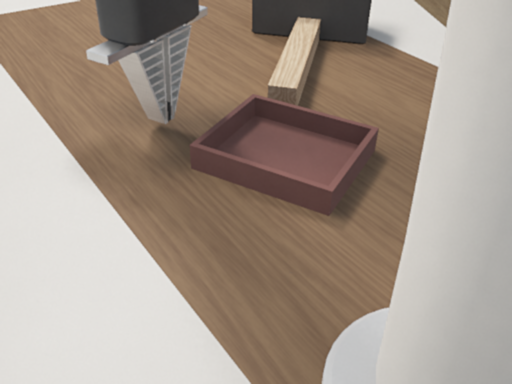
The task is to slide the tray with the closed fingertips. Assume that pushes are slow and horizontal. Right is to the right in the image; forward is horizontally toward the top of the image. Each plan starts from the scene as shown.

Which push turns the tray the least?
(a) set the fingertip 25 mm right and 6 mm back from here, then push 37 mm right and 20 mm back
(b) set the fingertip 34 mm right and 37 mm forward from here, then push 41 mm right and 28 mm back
(a)

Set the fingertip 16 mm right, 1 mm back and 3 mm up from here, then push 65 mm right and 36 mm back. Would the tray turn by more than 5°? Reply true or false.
false

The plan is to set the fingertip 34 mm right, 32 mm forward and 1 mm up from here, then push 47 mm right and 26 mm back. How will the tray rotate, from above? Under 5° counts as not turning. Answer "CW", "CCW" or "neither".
CW
